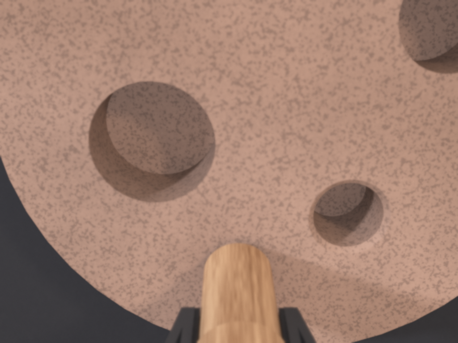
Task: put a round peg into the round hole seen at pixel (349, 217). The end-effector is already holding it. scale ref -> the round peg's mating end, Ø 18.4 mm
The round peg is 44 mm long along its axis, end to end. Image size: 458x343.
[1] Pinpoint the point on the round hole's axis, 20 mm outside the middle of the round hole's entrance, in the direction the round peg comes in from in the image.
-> (368, 255)

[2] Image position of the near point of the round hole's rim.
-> (343, 186)

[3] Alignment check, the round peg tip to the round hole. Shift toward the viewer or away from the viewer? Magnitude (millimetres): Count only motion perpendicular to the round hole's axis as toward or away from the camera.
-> 8 mm toward

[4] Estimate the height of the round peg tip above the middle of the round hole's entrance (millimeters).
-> 1

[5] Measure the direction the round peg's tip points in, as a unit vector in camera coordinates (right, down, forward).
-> [0.00, -0.35, 0.94]

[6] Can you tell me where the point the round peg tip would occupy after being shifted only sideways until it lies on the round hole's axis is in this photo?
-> (350, 220)

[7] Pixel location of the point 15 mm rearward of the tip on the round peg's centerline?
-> (238, 305)

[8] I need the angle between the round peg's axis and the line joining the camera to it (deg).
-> 31

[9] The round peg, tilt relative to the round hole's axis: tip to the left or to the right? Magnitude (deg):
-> 0 degrees

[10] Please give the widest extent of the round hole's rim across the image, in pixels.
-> 72

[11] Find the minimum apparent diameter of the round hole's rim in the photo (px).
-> 63

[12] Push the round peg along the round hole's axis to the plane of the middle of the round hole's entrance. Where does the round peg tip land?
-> (237, 270)

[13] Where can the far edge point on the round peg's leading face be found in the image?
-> (245, 301)
